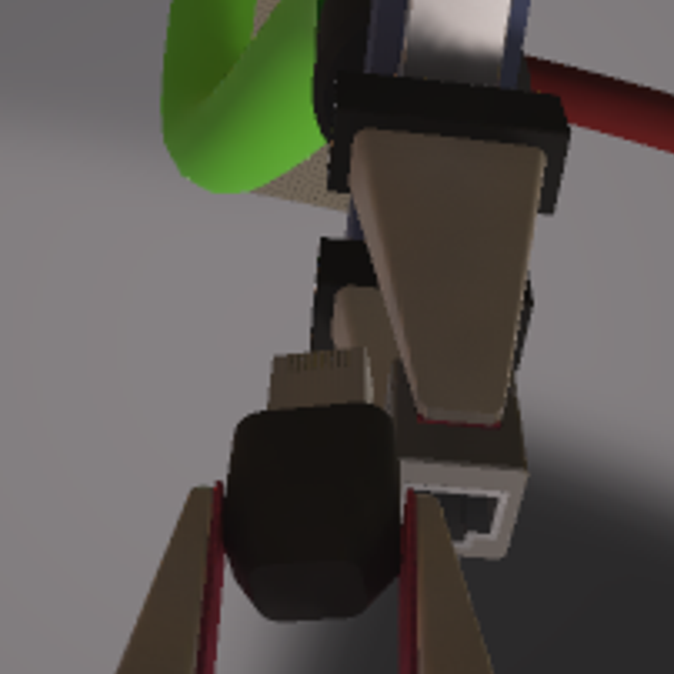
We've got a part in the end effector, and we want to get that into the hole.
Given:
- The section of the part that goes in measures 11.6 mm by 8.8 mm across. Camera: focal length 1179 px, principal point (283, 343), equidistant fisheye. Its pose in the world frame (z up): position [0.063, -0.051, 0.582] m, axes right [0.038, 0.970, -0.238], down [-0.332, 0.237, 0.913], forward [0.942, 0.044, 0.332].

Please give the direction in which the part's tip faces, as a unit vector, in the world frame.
[0.95, -0.04, -0.29]

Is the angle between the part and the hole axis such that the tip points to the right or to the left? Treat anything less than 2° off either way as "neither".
neither

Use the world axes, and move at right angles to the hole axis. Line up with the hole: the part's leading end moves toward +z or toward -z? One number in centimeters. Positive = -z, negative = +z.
-1.84

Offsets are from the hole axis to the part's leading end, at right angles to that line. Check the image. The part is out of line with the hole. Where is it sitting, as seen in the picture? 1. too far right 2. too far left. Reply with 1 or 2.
2

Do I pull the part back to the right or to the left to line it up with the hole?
right

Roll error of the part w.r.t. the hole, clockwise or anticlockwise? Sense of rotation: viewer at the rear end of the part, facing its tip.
anticlockwise

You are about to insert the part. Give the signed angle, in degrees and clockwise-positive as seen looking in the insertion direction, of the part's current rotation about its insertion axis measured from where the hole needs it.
-14°

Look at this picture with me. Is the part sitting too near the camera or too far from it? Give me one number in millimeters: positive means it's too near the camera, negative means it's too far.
+25.1 mm

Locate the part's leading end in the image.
(323, 370)

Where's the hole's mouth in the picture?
(451, 512)

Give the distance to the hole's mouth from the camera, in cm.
16.4 cm

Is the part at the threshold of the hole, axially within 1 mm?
yes

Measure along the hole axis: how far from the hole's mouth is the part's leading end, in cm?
0.01 cm

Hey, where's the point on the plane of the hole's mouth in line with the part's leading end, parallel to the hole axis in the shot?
(323, 370)
